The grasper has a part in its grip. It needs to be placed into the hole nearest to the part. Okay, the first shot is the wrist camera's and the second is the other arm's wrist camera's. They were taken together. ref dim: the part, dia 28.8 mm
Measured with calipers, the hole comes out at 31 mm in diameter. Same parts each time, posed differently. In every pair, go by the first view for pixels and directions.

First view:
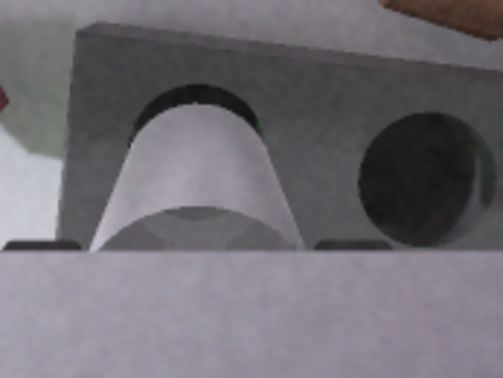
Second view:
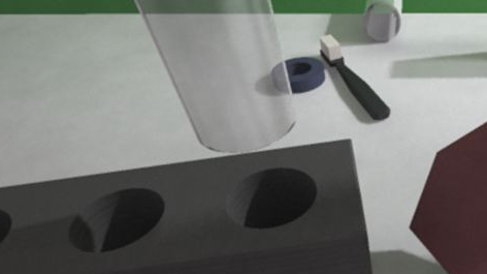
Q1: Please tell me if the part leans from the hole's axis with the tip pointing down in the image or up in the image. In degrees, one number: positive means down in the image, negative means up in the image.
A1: 0
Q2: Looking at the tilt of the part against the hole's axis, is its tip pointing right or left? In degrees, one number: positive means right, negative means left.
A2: 0
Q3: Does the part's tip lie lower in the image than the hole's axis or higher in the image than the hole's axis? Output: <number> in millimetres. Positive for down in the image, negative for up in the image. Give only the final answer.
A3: 0.0
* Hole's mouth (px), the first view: (197, 153)
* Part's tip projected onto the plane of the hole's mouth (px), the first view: (197, 153)
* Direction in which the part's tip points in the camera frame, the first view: [0.00, -0.17, 0.98]

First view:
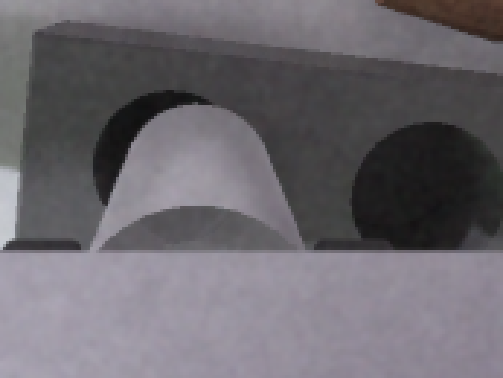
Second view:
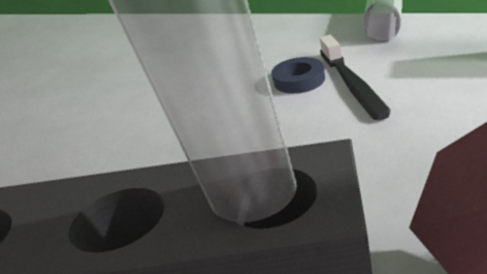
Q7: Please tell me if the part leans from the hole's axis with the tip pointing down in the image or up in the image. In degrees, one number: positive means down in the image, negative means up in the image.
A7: 0
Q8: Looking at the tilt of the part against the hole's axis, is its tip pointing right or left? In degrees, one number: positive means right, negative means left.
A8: 0
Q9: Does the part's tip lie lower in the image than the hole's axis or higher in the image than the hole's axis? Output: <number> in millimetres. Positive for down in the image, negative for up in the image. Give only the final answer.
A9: 1.2
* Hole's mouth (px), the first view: (170, 168)
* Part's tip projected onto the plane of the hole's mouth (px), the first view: (197, 174)
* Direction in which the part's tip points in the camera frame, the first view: [0.00, -0.17, 0.98]

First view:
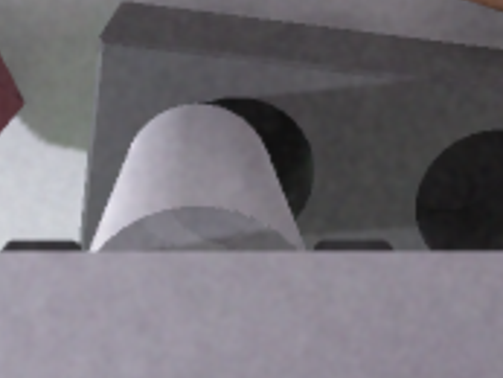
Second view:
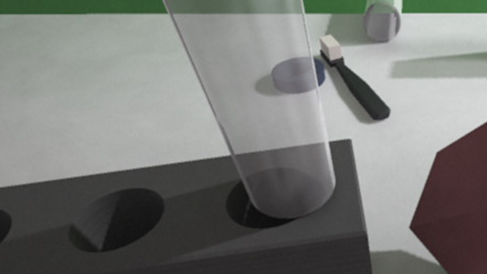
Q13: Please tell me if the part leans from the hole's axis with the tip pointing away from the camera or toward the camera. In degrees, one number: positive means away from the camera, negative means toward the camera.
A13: 6
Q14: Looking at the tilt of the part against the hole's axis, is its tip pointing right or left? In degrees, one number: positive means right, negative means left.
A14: -1
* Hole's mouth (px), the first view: (236, 172)
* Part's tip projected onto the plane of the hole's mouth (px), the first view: (197, 173)
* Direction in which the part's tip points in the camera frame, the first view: [0.00, -0.17, 0.98]

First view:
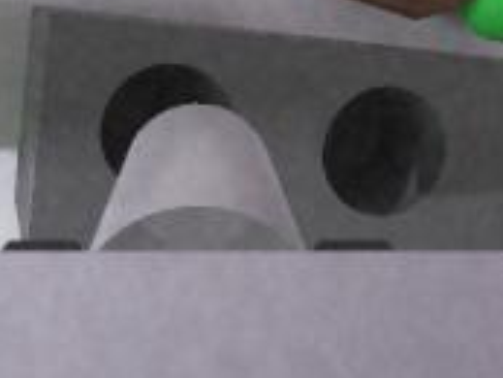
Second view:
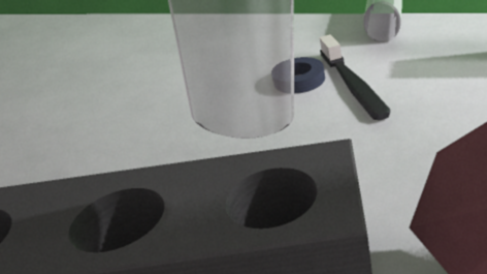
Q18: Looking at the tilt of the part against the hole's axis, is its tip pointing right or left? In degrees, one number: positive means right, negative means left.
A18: 12
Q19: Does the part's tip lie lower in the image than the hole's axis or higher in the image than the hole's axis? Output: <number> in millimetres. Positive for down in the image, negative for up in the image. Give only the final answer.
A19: 4.3
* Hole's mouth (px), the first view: (169, 132)
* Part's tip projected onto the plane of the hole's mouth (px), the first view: (171, 151)
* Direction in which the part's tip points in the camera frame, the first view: [0.00, -0.17, 0.98]

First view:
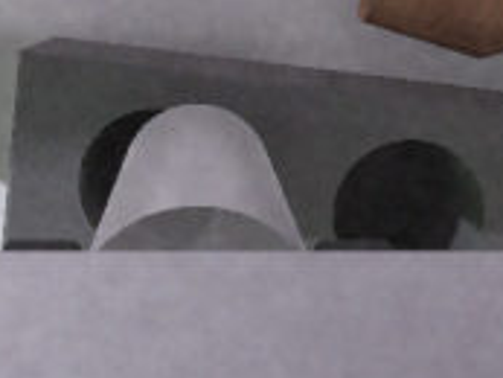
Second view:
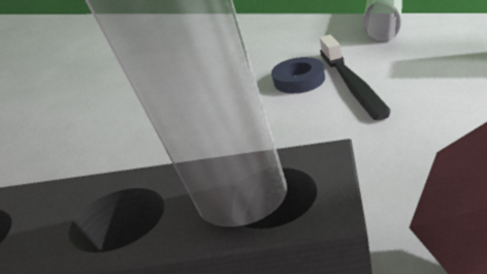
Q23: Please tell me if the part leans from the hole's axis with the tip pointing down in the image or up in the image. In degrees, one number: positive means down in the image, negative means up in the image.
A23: 0
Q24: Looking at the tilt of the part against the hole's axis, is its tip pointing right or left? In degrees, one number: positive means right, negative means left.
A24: 0
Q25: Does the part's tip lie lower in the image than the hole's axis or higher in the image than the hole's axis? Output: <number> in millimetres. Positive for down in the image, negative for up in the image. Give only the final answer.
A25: -2.7
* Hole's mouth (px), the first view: (155, 185)
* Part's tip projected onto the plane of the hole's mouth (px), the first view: (197, 171)
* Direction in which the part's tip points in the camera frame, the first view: [0.00, -0.17, 0.98]
